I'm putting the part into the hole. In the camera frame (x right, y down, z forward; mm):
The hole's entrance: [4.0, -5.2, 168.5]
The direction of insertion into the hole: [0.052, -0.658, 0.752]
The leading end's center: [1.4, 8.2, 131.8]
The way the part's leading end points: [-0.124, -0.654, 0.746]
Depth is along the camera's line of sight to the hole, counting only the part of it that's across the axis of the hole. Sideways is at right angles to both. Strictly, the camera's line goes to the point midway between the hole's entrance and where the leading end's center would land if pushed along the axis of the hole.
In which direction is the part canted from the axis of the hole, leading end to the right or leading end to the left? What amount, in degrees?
Left, 10 deg

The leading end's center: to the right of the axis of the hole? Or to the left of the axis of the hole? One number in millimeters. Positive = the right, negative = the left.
-1

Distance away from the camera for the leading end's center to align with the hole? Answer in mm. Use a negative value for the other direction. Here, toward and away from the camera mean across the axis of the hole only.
14
